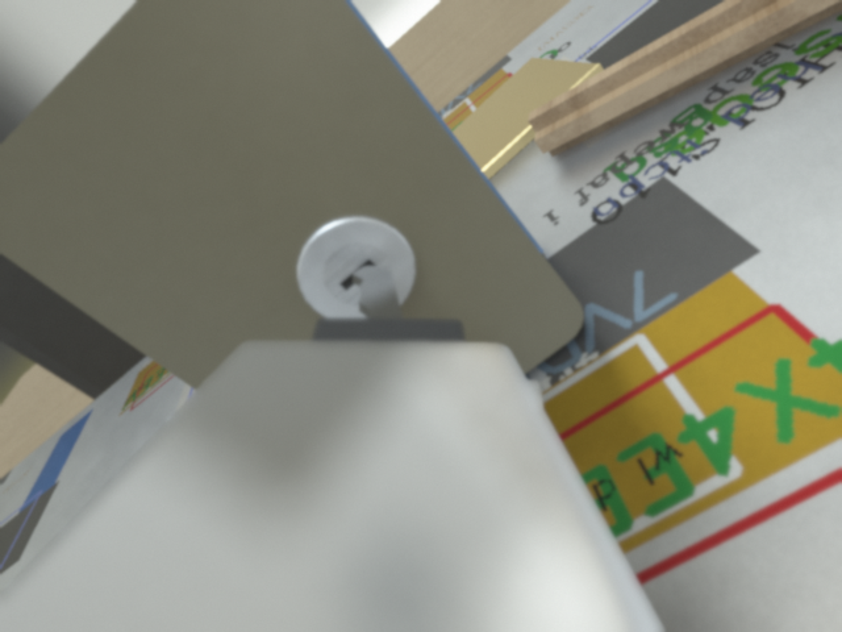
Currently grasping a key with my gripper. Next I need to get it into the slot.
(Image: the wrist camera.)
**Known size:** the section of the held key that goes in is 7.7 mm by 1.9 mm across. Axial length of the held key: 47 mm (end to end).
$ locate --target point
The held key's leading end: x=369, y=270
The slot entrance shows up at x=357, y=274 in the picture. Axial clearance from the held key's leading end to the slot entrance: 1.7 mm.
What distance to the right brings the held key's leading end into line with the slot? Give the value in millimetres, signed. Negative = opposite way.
-2.5

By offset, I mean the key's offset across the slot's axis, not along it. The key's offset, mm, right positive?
2.5 mm

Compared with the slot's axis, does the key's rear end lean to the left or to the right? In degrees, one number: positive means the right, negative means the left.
-1

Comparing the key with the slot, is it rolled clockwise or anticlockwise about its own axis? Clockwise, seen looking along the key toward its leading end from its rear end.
clockwise

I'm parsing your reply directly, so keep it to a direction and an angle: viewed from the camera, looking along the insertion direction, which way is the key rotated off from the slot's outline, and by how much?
clockwise 40°

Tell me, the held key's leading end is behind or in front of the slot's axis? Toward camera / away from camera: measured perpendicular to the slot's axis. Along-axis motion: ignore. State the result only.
in front

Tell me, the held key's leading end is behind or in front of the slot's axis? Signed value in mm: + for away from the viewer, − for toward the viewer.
-1.2

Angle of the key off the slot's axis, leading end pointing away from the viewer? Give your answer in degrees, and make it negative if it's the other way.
0

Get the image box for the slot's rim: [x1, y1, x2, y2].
[339, 258, 376, 290]

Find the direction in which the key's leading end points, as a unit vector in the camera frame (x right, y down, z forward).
[-0.16, -0.50, 0.85]

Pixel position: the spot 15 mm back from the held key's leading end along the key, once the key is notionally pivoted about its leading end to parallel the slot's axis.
x=378, y=307

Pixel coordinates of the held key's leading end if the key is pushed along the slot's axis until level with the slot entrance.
x=368, y=266

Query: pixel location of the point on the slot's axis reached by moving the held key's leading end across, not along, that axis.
x=358, y=278
